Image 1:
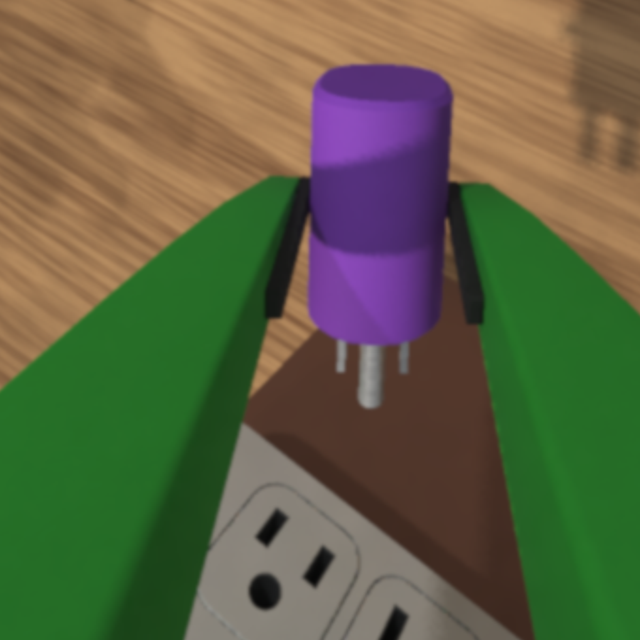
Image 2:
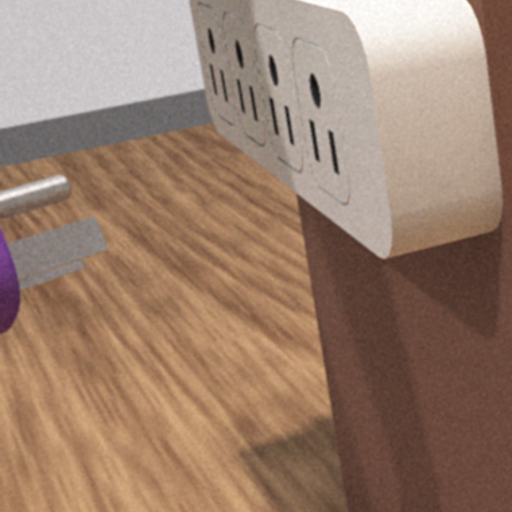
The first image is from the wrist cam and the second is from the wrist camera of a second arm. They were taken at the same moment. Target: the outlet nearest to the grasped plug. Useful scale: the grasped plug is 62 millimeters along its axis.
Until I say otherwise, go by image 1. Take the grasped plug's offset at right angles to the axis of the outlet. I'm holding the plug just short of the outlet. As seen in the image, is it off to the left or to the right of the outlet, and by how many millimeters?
To the right, 2.0 mm
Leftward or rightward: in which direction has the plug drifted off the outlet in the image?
Rightward
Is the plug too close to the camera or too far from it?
Too far
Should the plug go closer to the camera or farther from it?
Closer
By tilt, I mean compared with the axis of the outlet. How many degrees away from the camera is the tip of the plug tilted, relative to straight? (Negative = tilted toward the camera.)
-4°
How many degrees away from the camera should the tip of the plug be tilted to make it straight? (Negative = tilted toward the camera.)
4°
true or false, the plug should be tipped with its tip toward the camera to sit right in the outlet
false
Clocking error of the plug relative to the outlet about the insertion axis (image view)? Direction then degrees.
CCW 25 deg
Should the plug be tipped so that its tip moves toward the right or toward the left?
Its tip should move toward the left.
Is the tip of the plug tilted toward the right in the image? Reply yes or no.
yes
